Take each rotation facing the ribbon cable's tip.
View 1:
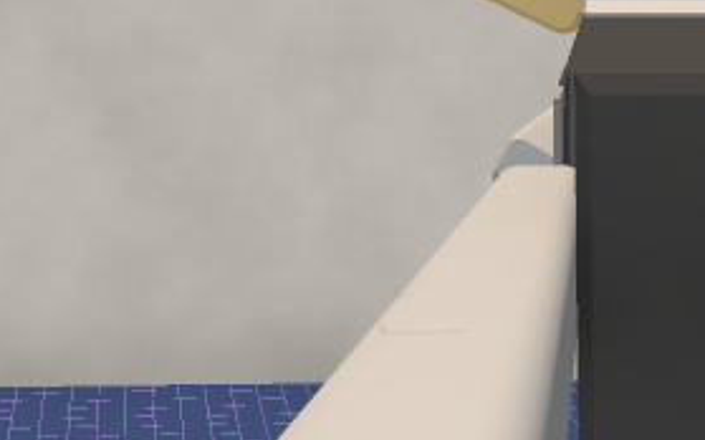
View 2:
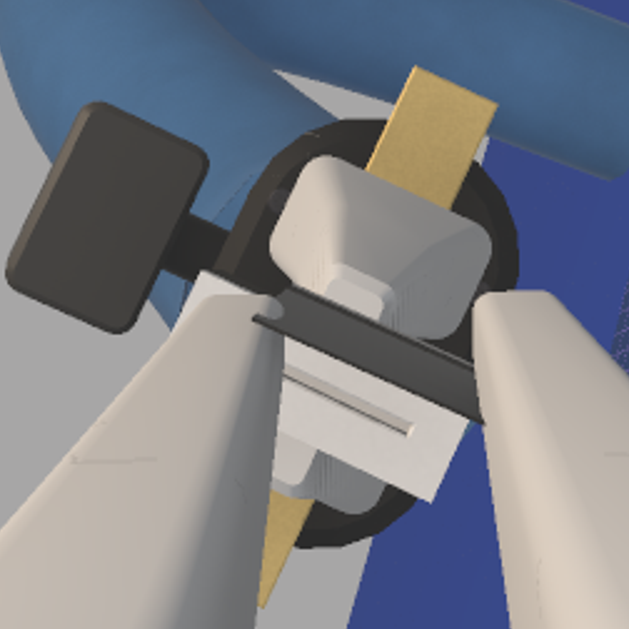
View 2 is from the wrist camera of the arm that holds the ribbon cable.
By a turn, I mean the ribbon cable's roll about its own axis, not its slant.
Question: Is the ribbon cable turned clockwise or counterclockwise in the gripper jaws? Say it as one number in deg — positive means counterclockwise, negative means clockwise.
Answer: 25
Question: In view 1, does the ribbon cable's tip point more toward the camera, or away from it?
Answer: toward
